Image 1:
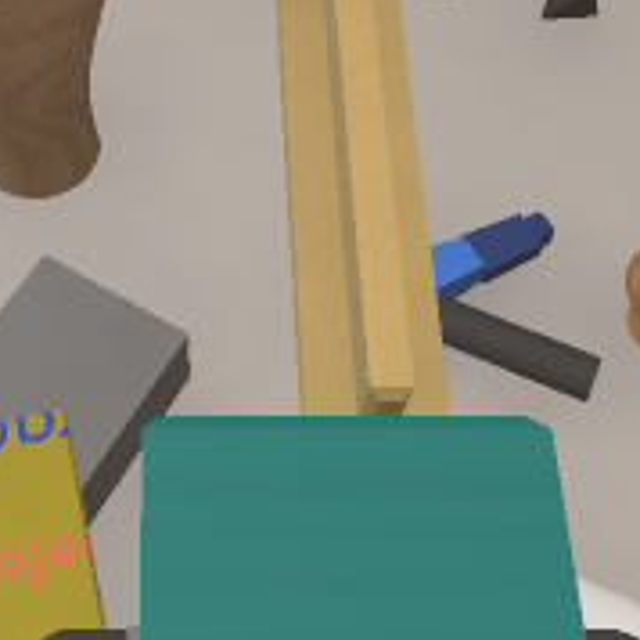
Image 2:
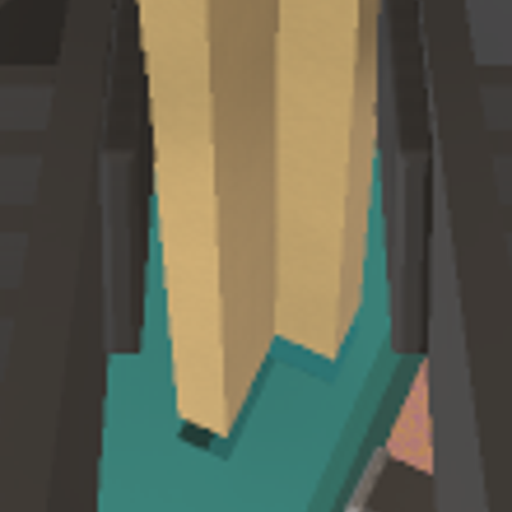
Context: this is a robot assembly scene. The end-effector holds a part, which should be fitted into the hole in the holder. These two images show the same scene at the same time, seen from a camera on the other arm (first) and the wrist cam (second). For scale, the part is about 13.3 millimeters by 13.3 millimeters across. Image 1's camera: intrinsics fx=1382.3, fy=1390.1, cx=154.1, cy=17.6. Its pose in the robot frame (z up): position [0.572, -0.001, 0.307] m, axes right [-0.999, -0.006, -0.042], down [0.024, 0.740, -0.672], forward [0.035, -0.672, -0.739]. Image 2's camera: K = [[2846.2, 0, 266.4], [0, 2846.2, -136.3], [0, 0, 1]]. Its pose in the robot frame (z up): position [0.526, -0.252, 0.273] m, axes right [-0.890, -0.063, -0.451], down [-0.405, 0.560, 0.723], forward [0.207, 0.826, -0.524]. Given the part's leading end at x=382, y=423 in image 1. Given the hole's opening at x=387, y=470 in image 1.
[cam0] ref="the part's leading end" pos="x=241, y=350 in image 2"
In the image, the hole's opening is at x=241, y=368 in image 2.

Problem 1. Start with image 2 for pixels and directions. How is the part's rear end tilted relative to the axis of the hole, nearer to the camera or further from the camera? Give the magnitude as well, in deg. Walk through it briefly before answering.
If it were straight, the part would be seen about 17° from end-on
It's seen about 17° from end-on
Its rear end leans 17 - 17 = 0°
Answer: 0°

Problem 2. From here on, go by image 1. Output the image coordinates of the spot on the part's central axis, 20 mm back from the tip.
x=363, y=219

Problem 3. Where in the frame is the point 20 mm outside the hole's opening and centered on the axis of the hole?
x=367, y=259

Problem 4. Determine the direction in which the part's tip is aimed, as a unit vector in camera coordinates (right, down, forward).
[0.00, 0.83, -0.56]

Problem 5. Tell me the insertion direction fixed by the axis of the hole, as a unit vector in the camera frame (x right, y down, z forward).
[0.00, 0.83, -0.56]

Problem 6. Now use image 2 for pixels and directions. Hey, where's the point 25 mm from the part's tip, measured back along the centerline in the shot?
x=238, y=234

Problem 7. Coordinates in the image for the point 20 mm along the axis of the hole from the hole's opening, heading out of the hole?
x=239, y=281

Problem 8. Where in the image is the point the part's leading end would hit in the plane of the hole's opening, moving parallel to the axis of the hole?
x=241, y=367

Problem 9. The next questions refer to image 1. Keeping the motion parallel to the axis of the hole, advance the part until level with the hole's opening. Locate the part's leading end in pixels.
x=387, y=471
